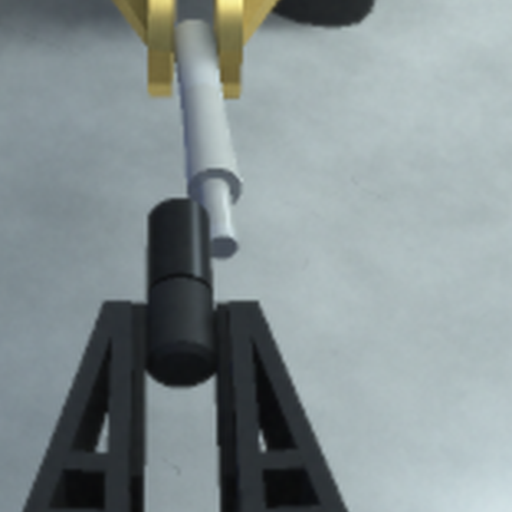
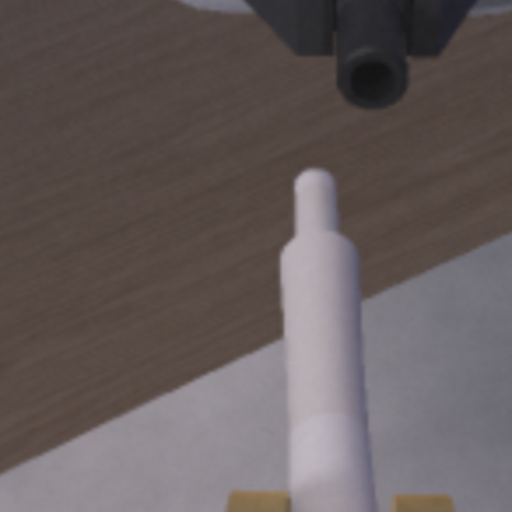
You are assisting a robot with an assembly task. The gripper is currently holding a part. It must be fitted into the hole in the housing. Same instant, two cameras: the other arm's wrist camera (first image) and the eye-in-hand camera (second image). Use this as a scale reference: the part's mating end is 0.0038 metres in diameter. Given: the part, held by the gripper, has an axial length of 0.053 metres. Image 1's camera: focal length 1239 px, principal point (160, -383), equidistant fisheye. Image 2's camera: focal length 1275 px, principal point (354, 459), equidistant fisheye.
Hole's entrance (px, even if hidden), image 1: (178, 219)
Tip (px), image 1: (222, 247)
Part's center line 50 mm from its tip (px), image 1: (194, 48)
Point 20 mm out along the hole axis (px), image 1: (176, 119)
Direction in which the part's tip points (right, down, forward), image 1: [0.04, 0.16, -0.99]
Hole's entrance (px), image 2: (372, 81)
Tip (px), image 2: (315, 185)
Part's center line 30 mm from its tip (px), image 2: (327, 402)
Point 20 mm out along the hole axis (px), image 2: (379, 191)
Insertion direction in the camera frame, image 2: [-0.01, -0.70, 0.72]
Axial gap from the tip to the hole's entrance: 5.0 mm
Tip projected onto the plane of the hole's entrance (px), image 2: (315, 158)
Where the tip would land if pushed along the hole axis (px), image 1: (224, 275)
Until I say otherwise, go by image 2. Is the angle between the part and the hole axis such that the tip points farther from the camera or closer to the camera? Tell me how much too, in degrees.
Closer, 2°
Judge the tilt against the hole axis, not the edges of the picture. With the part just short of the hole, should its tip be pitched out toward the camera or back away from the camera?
Back away from the camera
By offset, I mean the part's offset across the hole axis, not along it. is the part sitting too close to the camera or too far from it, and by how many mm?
too far from the camera, 8.5 mm
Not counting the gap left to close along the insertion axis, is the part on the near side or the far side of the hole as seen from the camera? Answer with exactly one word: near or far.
far
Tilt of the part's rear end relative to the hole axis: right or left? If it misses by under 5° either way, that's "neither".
neither
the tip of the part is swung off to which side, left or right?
left
